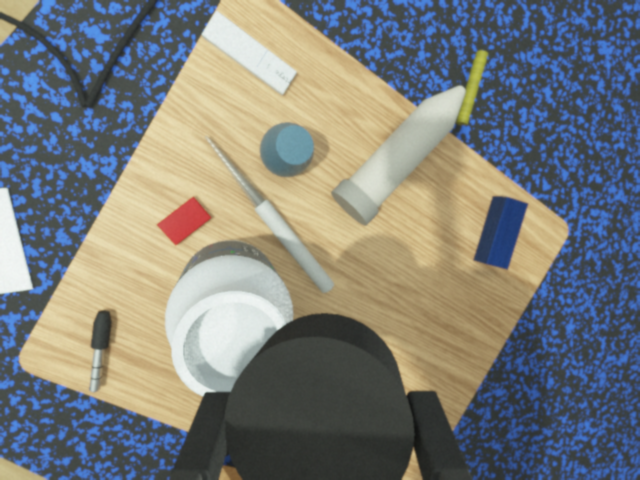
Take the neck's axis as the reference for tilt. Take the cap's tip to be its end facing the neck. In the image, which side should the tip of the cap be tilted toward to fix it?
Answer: Left

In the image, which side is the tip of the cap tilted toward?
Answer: Right

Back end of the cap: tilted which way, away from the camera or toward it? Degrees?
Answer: Toward the camera, 11°

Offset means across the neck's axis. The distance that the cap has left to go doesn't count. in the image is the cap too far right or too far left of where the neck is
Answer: too far right

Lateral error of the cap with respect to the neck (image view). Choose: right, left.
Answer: Right

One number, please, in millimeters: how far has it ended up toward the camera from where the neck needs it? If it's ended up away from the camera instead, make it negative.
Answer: -12.9 mm
